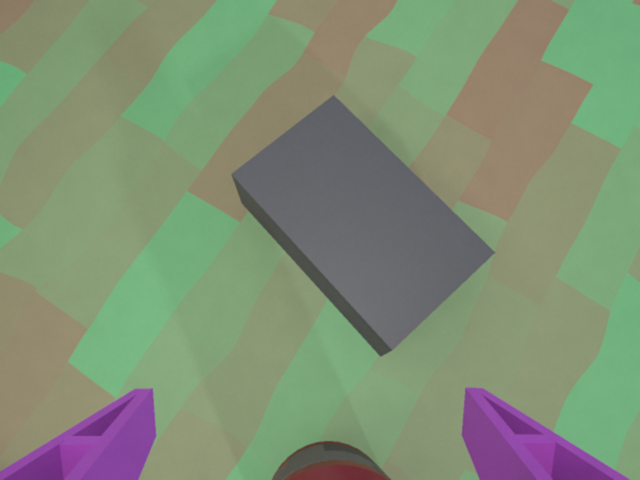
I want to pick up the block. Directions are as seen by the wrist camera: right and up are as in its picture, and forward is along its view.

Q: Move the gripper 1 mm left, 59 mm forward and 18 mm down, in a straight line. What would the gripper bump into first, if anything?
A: Nothing
